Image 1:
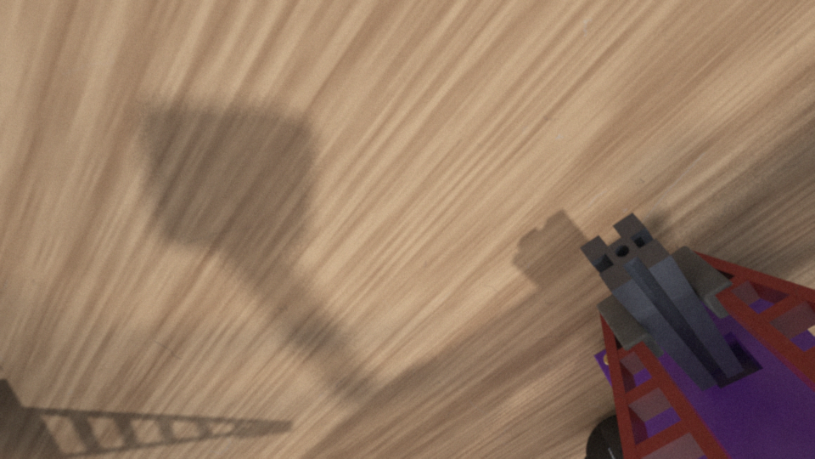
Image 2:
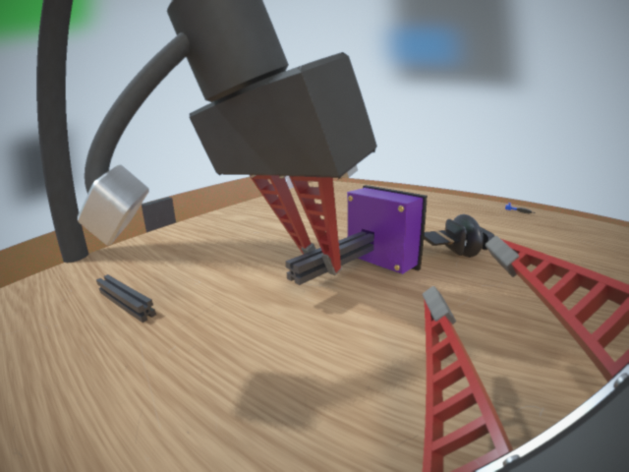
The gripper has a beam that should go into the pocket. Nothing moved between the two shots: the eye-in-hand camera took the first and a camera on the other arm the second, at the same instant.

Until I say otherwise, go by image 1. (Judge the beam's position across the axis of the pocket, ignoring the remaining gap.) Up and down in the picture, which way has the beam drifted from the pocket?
Down
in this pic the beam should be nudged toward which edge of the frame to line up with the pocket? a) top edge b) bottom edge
a
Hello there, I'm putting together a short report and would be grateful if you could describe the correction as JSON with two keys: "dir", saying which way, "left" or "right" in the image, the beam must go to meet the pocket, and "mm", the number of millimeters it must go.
{"dir": "right", "mm": 5.1}
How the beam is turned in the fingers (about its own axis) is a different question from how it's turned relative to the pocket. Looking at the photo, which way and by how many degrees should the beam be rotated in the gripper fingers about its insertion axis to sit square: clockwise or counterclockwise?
counterclockwise, 3°
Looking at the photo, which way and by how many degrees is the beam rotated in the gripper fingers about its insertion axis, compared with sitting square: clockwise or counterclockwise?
clockwise, 3°
